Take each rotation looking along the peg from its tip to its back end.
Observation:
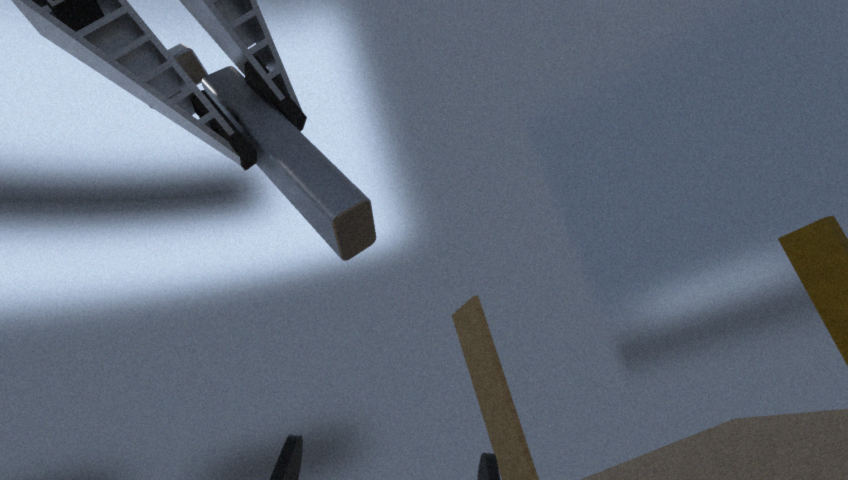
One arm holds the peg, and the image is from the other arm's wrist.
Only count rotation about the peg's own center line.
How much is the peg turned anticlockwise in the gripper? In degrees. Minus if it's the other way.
-7
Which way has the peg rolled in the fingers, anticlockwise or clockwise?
Clockwise
